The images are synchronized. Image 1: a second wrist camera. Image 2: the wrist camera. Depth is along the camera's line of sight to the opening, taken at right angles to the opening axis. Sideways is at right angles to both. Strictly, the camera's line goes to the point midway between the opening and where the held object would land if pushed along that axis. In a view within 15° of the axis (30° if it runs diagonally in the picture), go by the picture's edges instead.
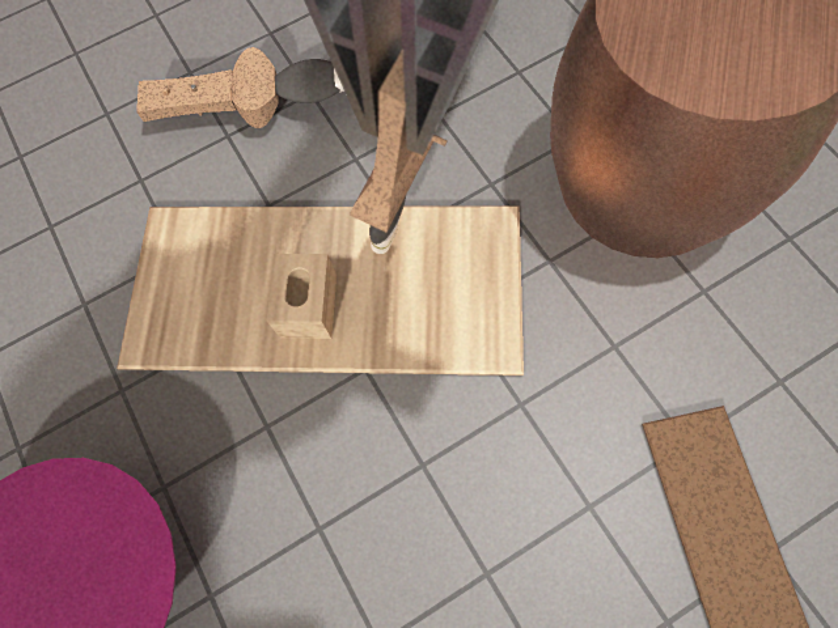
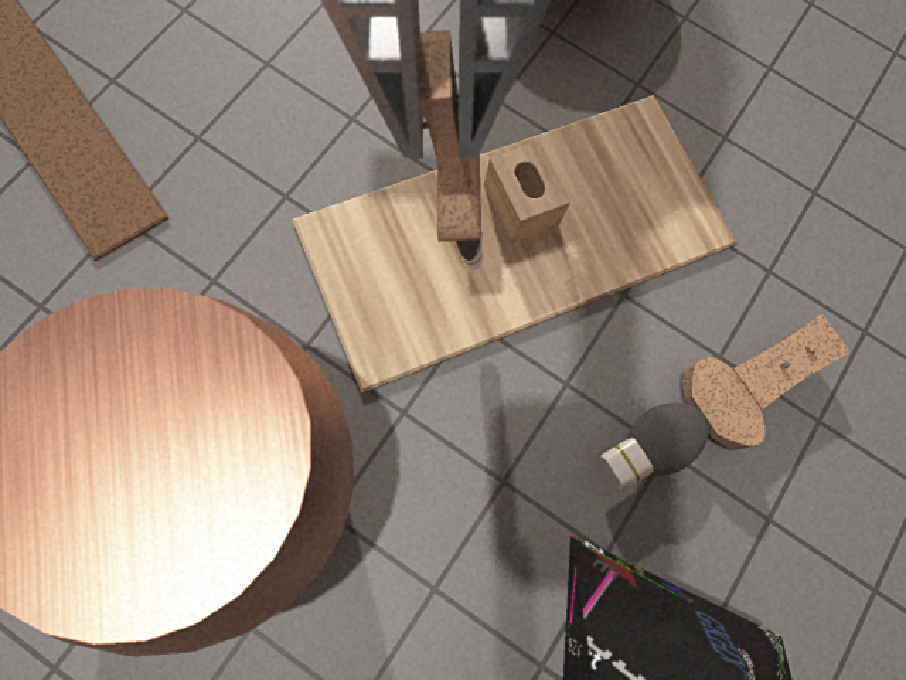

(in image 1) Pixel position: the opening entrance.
(297, 286)
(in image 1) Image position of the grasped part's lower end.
(384, 238)
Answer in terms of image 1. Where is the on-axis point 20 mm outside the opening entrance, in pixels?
(278, 255)
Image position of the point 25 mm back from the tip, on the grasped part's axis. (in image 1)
(389, 198)
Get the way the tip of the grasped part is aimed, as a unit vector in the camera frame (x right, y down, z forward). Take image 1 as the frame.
[-0.11, 0.28, 0.95]
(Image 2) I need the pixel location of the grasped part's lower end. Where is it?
(473, 252)
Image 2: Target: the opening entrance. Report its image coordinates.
(530, 179)
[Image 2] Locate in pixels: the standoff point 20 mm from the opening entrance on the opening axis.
(544, 139)
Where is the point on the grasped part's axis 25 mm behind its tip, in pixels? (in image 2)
(463, 207)
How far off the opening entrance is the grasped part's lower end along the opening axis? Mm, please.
1.4 mm
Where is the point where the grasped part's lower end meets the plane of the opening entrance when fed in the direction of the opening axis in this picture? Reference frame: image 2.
(472, 254)
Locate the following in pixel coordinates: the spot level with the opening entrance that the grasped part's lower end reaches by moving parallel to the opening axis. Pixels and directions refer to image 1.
(384, 240)
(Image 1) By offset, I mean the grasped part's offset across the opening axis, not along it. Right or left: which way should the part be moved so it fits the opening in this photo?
left
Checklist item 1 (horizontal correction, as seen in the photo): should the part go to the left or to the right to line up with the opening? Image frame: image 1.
Left
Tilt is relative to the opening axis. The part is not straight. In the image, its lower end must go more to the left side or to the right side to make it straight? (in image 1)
right
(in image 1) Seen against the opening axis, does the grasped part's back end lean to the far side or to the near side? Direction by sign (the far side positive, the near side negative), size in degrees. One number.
-7.9
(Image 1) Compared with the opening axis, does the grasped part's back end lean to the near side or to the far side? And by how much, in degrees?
7.9 deg to the near side
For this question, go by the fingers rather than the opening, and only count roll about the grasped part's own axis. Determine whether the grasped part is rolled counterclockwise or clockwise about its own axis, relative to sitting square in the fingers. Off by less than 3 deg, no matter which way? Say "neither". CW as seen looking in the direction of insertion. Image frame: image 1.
neither
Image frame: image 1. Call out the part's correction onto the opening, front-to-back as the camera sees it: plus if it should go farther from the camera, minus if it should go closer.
-3.7 mm
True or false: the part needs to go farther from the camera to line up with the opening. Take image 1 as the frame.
False
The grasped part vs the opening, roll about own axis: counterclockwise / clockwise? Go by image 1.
Clockwise
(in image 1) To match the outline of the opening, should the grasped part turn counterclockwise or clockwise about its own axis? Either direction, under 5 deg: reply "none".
Counterclockwise
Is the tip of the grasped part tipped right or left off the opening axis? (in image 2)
Right
